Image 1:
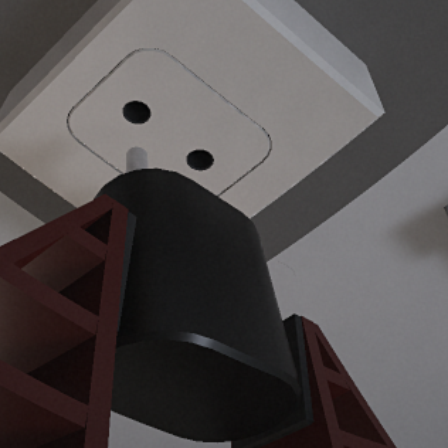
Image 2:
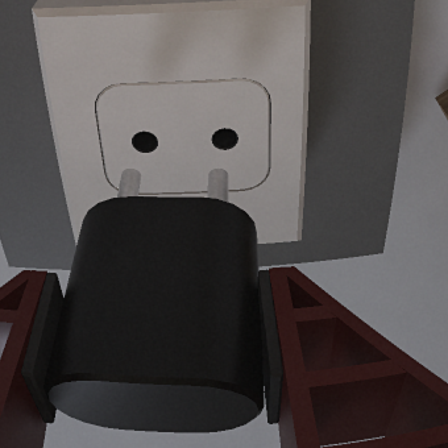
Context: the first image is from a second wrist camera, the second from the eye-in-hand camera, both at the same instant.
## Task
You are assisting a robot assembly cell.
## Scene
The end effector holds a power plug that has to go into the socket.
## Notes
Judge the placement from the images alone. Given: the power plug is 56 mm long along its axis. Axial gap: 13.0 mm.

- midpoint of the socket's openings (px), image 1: (168, 137)
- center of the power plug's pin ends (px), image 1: (171, 178)
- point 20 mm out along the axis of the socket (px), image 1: (161, 194)
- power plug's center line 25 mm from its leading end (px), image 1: (179, 258)
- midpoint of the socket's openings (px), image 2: (184, 141)
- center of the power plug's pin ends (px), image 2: (174, 174)
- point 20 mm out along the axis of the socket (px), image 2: (183, 193)
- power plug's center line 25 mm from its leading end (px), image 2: (166, 263)
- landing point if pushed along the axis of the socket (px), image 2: (176, 141)
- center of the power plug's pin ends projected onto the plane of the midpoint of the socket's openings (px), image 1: (175, 142)
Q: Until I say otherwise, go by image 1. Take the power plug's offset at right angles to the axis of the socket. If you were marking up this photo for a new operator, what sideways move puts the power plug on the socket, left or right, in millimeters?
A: Left, 1.7 mm
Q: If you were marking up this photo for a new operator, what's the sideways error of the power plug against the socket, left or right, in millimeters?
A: Right, 1.7 mm
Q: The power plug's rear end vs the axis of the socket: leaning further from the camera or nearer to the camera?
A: nearer
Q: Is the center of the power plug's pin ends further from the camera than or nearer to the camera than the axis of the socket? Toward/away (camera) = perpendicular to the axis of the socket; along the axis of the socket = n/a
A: further
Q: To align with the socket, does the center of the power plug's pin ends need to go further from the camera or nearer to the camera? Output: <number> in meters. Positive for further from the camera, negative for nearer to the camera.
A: -0.0012
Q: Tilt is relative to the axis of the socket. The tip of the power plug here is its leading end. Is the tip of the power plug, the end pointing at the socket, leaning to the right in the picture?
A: No
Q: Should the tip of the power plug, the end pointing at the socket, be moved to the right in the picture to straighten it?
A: Yes
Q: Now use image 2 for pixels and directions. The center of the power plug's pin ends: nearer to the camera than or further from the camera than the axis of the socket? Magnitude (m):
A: 0.0002 m further
